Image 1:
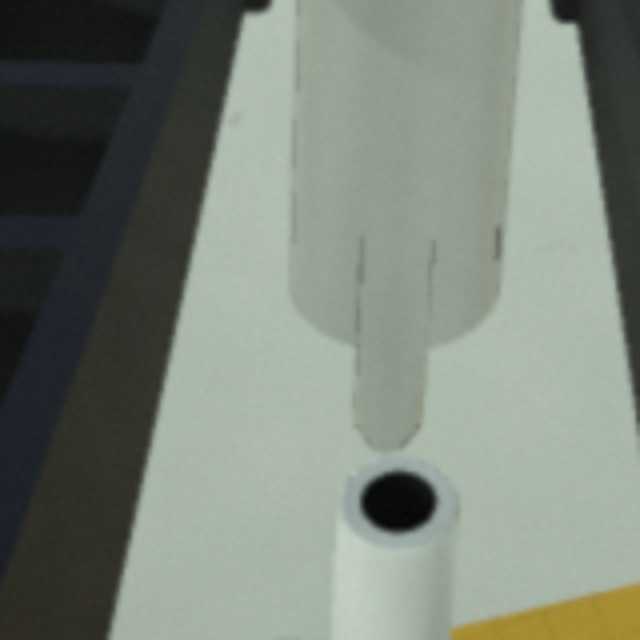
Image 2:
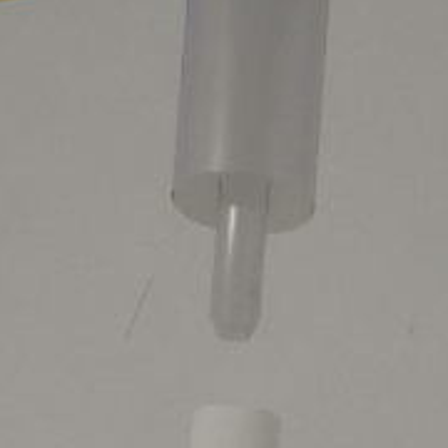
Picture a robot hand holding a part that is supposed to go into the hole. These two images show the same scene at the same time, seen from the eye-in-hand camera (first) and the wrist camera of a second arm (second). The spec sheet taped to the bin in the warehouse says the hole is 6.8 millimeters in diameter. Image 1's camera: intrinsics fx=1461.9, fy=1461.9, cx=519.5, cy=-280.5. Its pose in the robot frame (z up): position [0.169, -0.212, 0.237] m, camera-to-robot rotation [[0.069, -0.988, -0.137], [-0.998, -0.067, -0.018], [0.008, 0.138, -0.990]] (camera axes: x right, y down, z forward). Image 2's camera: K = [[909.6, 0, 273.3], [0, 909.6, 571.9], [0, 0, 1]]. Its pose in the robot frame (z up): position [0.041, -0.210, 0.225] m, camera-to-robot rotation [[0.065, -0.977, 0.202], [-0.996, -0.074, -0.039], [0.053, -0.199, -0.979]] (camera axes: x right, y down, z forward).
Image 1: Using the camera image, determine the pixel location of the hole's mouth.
(398, 501)
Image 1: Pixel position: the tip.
(387, 436)
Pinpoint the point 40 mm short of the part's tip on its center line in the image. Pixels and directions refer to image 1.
(408, 17)
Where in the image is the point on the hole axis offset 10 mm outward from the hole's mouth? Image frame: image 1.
(403, 409)
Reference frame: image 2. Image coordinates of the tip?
(233, 336)
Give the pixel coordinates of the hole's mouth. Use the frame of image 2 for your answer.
(237, 414)
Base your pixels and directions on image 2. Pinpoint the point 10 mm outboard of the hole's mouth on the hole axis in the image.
(243, 333)
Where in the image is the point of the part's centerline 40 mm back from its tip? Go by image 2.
(257, 13)
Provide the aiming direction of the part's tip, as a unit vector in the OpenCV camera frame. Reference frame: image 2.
[-0.07, 1.00, -0.04]
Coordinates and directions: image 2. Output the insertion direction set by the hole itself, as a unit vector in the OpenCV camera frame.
[-0.07, 1.00, -0.04]
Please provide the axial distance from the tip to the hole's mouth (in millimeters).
8.9 mm
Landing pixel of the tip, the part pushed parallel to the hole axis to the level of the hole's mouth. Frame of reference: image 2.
(227, 410)
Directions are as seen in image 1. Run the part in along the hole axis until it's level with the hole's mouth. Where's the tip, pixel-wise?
(382, 518)
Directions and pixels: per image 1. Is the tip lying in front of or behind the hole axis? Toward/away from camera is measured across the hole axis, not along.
In front
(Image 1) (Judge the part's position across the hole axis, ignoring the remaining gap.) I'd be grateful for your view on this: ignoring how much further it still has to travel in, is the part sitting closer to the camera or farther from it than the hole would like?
closer
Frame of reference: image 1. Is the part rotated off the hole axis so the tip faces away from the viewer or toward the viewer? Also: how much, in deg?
0 degrees
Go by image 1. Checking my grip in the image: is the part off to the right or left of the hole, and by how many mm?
Left, 1.3 mm
